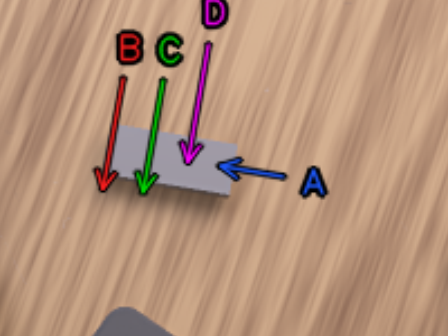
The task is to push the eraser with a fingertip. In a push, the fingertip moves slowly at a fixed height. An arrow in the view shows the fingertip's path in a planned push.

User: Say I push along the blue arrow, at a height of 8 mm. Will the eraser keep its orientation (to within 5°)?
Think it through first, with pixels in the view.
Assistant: The push goes from (283, 176) to (220, 166).
In the view, it goes mostly left.
The center of mass is at (170, 161).
The push's line passes through the center of mass.
Pushing left, through the center of mass, slides it with almost no turn.
Answer: Yes
